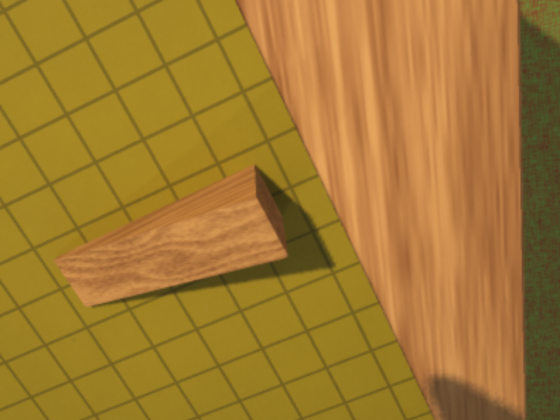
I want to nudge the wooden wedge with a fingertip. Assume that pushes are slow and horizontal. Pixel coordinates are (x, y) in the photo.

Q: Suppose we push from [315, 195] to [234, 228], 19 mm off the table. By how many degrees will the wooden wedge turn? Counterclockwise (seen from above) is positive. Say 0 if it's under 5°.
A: 0
